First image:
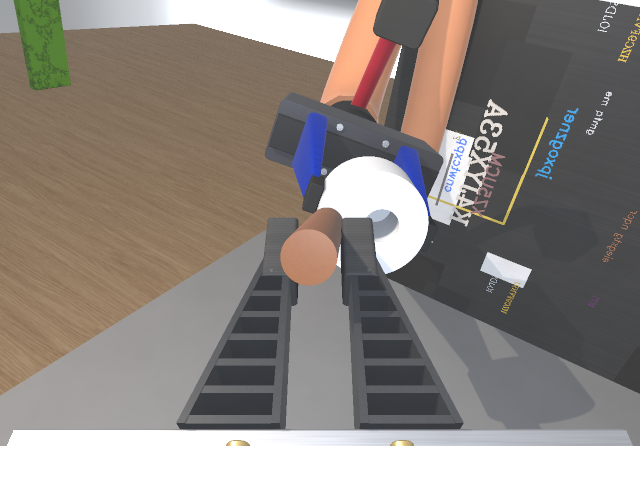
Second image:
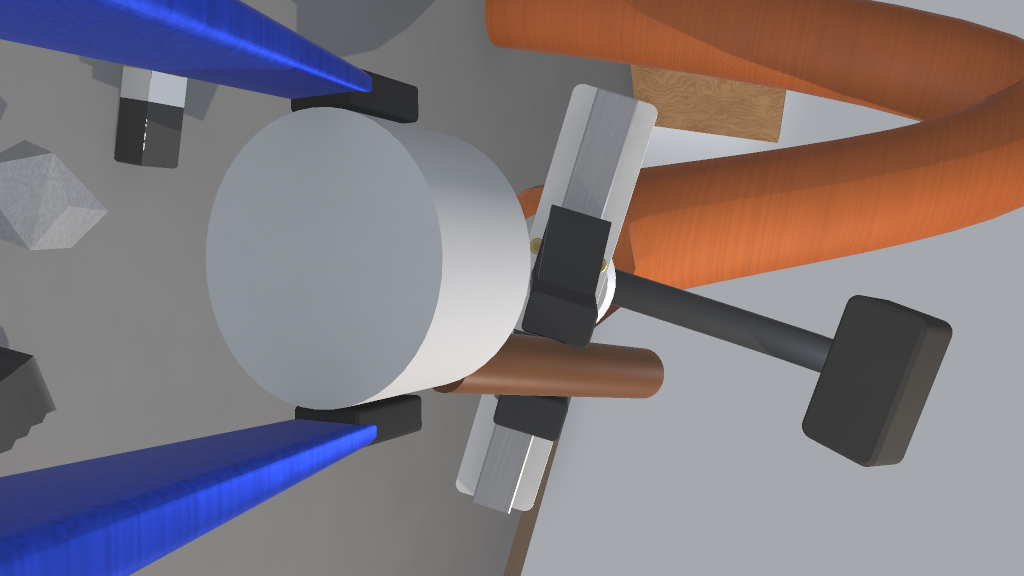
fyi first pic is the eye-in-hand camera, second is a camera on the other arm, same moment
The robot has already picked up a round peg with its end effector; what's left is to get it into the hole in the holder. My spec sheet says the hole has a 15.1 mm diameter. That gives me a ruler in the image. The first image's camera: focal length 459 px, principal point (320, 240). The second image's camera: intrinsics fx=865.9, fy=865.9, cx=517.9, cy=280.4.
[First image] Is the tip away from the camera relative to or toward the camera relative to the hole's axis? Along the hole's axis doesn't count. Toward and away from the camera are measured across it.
Toward
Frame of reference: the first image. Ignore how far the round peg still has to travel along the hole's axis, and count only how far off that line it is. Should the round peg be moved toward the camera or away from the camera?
away from the camera
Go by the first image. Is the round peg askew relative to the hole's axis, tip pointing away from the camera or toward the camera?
Away
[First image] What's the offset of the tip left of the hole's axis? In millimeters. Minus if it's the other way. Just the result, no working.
+22
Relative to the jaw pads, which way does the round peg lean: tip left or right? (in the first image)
Right
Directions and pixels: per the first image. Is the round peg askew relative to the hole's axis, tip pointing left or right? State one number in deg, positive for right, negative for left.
+1
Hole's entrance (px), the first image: (381, 226)
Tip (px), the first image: (326, 224)
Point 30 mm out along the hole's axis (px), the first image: (390, 254)
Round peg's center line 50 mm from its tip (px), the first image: (317, 242)
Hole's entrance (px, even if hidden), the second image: (422, 239)
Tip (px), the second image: (445, 359)
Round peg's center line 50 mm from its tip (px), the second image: (587, 369)
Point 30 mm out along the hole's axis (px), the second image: (499, 243)
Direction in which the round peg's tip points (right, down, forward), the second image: [-0.63, -0.12, -0.77]
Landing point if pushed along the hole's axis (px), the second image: (410, 365)
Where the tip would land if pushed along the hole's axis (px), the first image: (326, 214)
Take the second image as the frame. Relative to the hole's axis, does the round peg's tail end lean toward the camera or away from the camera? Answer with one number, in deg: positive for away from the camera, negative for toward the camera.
-12
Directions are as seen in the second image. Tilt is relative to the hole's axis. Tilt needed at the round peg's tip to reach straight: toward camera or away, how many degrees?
Toward, 12°
